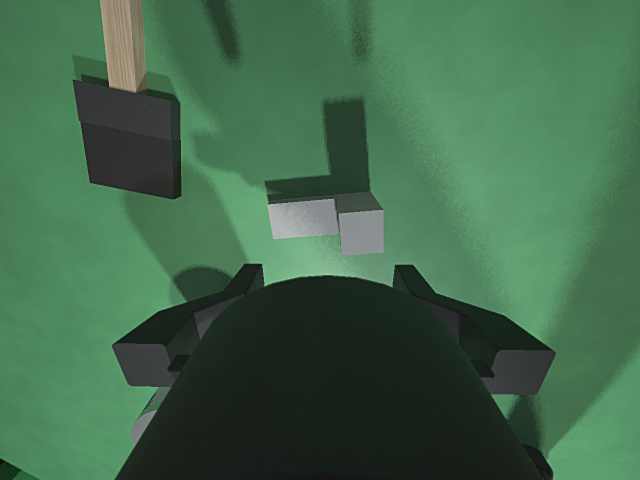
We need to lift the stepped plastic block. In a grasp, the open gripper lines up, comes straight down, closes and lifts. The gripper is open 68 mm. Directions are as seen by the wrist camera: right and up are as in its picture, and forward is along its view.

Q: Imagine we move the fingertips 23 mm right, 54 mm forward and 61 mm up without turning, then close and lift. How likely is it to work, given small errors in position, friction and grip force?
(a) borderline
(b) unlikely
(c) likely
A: b

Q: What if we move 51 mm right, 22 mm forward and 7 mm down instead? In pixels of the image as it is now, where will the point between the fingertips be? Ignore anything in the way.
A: (410, 281)

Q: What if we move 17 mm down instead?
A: (327, 306)
